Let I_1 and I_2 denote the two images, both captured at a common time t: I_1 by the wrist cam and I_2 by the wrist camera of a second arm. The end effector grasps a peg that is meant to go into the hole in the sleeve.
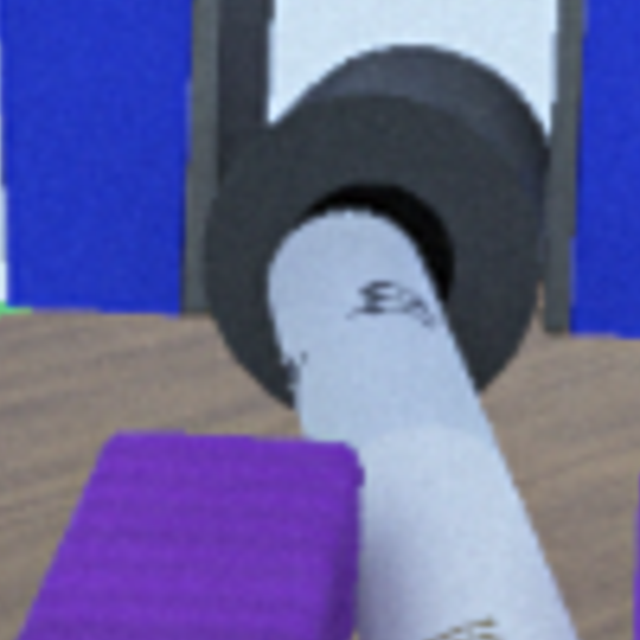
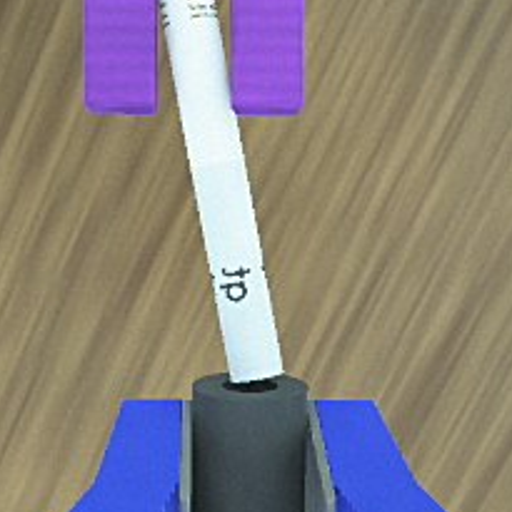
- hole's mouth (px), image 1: (372, 263)
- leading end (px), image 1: (346, 287)
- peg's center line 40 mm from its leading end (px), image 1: (455, 610)
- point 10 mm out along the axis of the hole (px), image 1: (352, 296)
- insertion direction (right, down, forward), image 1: [0.01, -0.22, 0.98]
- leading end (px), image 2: (257, 376)
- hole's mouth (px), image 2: (249, 385)
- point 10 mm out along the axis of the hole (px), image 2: (251, 316)
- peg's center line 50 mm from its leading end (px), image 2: (190, 21)
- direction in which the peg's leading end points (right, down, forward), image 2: [0.19, 0.98, 0.11]
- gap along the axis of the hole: 1.0 mm
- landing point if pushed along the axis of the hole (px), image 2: (257, 383)
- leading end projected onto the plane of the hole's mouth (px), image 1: (348, 284)

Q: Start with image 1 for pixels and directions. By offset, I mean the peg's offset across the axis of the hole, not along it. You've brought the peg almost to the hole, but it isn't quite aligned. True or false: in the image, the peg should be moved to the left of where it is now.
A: False

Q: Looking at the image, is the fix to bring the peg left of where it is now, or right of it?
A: The fix is to bring it right.

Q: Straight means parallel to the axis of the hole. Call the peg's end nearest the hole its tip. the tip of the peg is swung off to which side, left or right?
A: left

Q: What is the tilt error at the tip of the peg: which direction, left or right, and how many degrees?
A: Left, 11°

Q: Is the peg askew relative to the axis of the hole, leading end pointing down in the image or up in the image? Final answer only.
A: up

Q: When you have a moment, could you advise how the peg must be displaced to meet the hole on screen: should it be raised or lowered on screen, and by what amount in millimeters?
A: Raised, 1.0 mm

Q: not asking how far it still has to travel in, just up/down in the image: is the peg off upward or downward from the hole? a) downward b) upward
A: a

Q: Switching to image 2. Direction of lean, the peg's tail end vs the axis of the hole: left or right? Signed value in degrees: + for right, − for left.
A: -12
